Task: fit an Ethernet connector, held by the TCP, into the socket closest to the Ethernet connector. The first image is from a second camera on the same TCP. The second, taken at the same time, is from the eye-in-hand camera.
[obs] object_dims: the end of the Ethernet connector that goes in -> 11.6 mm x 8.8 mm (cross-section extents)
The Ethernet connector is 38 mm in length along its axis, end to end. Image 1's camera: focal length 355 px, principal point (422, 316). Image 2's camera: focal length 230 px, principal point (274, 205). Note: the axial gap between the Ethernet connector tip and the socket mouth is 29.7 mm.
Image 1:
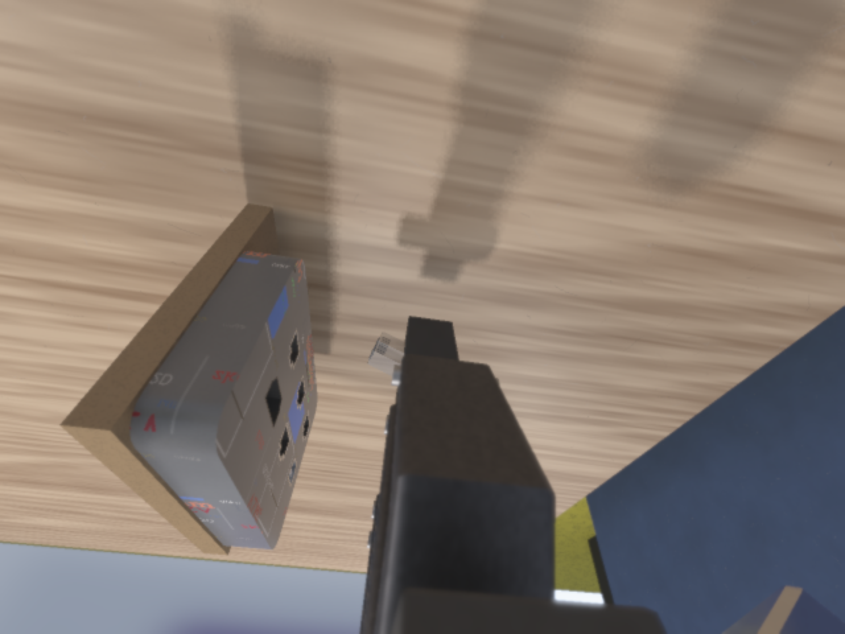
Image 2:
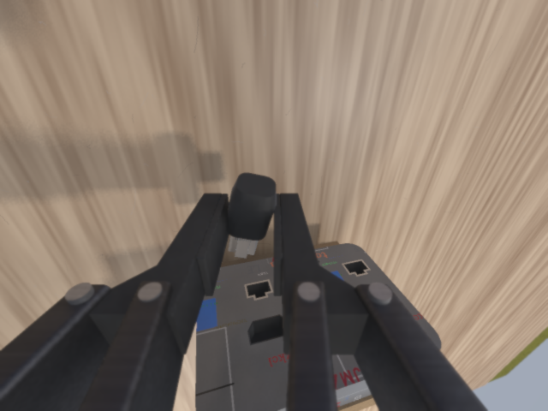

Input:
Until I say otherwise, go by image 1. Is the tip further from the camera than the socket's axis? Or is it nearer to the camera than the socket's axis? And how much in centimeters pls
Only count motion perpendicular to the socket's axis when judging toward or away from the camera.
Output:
0.49 cm nearer
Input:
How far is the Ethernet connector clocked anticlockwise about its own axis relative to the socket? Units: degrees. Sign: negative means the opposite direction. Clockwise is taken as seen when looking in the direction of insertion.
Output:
-15
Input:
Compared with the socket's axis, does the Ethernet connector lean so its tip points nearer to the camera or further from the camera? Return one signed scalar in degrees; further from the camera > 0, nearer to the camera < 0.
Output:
3
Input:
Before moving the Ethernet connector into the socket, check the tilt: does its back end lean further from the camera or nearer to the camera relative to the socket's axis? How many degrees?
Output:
3 deg nearer
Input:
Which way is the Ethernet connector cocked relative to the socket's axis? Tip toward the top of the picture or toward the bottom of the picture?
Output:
up
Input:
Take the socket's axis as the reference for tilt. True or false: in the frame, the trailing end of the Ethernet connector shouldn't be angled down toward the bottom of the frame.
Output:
True
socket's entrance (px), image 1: (294, 349)
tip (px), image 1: (375, 347)
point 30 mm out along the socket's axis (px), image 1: (374, 359)
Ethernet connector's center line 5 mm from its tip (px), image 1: (387, 353)
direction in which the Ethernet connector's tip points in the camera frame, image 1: [-0.90, -0.44, 0.02]
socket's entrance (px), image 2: (258, 288)
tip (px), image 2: (241, 247)
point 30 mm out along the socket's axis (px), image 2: (256, 244)
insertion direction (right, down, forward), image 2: [0.00, 0.86, 0.52]
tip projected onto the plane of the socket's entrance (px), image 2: (246, 290)
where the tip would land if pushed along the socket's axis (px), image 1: (293, 336)
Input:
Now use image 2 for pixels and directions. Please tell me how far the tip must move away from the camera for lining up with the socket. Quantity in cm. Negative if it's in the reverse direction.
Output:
0.05
